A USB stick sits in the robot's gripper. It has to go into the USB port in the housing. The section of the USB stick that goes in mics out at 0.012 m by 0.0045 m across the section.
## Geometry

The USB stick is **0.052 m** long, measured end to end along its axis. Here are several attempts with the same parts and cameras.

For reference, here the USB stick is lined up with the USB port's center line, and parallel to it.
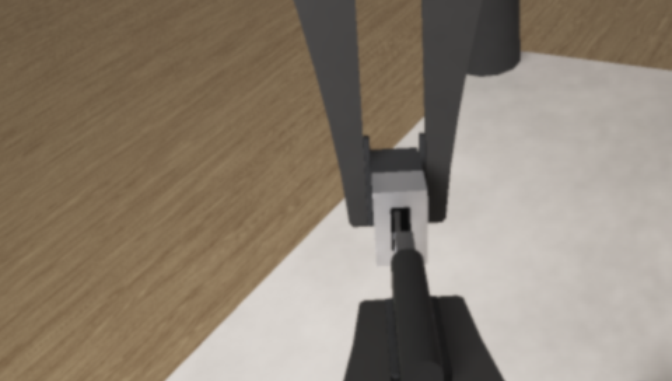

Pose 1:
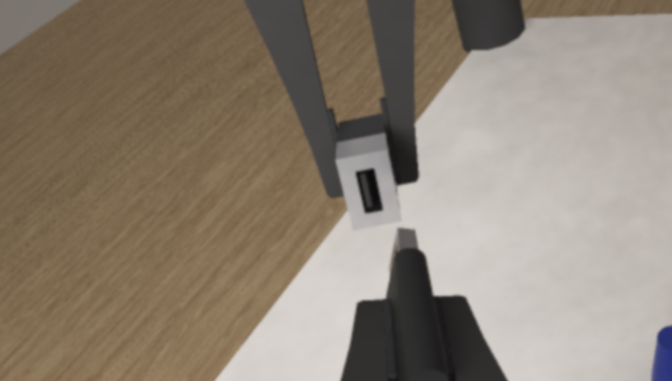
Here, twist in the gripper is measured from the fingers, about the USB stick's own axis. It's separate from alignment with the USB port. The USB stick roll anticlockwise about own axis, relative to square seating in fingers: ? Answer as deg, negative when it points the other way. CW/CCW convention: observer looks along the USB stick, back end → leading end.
-11.9

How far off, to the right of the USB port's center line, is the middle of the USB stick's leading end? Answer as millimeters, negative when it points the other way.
+6.8

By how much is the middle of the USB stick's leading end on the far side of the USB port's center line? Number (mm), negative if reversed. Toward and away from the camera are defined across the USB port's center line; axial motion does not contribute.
+5.4

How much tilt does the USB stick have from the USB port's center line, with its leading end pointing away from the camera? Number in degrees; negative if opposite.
-3.1

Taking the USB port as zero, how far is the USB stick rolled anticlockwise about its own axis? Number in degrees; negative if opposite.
-20.6

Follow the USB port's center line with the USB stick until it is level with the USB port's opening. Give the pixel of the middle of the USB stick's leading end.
(396, 207)

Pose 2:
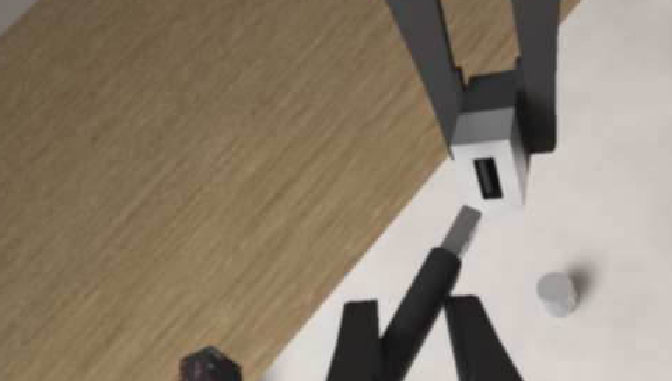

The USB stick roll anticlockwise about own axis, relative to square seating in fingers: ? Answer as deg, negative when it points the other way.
+0.8

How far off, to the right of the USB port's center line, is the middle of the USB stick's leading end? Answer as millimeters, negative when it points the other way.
-2.2

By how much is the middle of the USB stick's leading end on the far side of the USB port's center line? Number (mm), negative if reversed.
-1.2

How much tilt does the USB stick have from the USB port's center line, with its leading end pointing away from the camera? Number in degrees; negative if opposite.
-21.7

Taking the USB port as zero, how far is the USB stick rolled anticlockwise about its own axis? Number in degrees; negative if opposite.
-24.7

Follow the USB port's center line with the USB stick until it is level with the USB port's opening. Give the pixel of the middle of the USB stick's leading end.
(479, 173)

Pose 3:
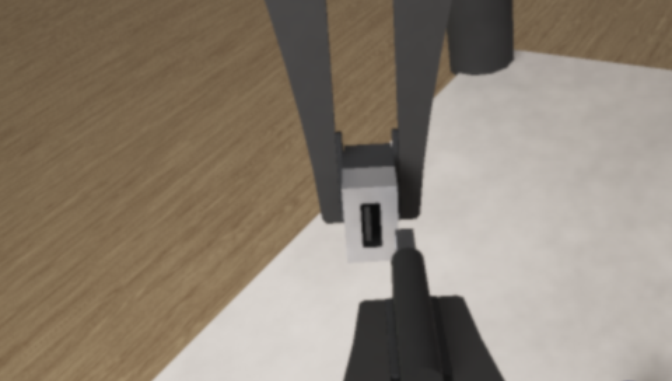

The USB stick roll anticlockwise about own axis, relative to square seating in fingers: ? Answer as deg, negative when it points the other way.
0.0

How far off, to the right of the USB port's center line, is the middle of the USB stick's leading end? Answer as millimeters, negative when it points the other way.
+7.6

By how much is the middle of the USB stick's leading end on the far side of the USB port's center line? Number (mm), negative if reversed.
+1.3

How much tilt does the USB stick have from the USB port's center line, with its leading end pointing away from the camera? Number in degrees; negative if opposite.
-2.6

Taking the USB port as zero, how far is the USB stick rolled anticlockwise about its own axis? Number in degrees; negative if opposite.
0.0

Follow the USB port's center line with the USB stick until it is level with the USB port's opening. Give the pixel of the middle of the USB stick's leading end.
(401, 227)

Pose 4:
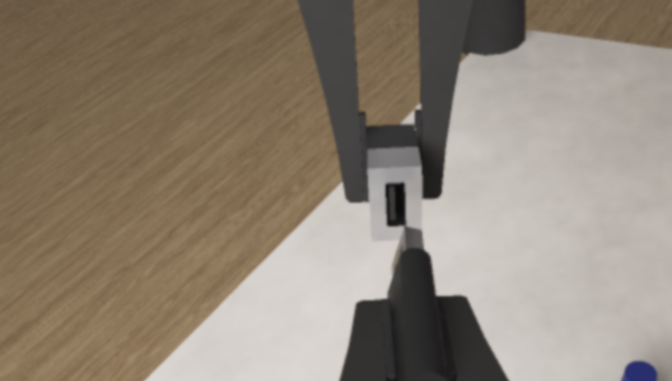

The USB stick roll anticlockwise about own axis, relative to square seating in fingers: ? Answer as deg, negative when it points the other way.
-16.9

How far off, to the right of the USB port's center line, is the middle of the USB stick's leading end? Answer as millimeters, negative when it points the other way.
+1.5

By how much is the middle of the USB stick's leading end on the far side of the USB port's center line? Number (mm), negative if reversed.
+2.9

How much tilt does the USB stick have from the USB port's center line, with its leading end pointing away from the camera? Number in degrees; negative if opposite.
-2.0

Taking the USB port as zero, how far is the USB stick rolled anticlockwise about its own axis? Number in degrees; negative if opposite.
-16.9

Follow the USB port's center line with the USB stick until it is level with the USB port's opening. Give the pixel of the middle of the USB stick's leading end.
(402, 214)

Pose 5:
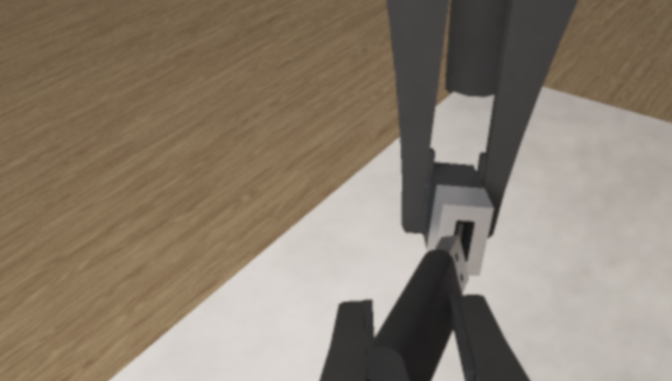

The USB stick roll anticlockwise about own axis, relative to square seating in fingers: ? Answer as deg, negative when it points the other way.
+12.9

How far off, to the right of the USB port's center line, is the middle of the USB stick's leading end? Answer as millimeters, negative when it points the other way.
-2.9

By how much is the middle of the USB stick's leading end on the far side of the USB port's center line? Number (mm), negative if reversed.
-8.4

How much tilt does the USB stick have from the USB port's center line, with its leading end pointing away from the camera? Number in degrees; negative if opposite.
+9.5

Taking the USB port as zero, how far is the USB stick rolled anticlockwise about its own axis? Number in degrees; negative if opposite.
+22.0

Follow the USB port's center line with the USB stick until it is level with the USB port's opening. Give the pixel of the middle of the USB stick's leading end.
(443, 218)

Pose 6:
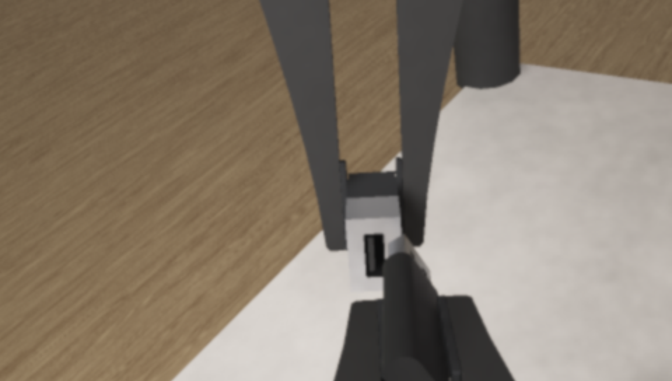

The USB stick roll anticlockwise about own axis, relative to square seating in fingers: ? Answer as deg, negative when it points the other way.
+31.2

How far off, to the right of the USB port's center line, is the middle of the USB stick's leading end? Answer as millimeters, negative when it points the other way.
+8.6

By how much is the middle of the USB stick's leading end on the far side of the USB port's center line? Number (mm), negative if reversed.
-3.7

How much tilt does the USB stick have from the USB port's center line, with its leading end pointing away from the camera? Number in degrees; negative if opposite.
+1.9

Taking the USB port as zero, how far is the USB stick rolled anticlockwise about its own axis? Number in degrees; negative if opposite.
+31.3

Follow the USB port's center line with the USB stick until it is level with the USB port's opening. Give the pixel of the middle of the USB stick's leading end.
(407, 240)

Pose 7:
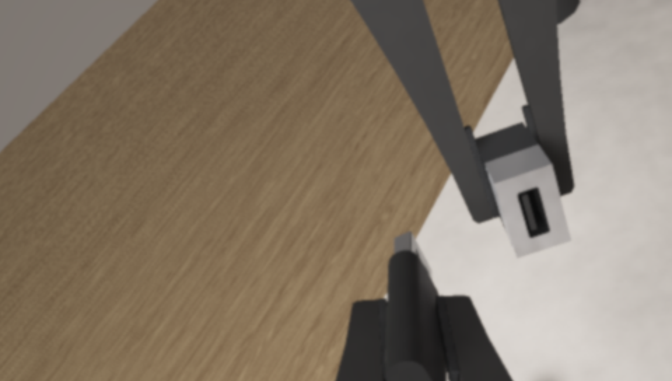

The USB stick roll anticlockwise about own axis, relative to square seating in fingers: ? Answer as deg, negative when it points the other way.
+24.4

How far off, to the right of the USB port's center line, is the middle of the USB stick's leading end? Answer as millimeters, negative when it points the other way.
-30.1

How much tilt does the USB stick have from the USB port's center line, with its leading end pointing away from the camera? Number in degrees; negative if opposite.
+1.4

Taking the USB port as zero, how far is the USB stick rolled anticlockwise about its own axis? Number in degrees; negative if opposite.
+6.8

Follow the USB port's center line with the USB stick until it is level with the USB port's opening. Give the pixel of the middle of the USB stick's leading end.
(412, 251)
